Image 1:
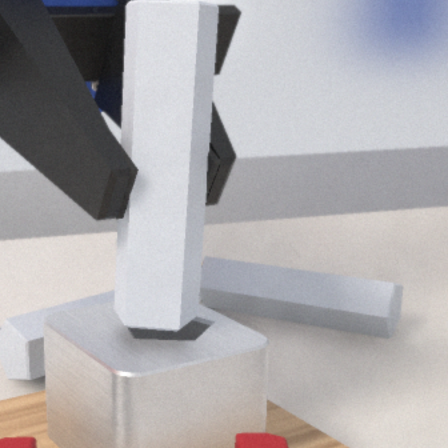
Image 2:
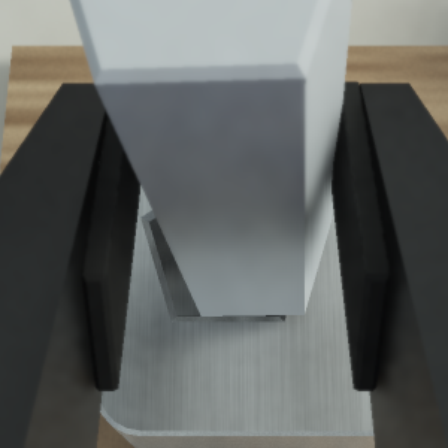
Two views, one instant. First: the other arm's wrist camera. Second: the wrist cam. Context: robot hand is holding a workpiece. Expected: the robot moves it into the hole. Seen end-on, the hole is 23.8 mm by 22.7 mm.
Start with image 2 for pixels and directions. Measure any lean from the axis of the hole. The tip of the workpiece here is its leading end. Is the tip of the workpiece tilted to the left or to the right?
The tip is tilted to the right.
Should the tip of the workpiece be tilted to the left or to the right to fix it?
The tip should be tilted to the left.
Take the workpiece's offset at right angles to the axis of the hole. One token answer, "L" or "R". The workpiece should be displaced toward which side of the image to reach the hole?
L
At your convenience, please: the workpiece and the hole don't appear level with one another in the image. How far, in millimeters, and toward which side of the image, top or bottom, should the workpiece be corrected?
Toward the top, 1 mm
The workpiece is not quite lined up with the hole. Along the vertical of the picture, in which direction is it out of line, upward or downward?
Downward
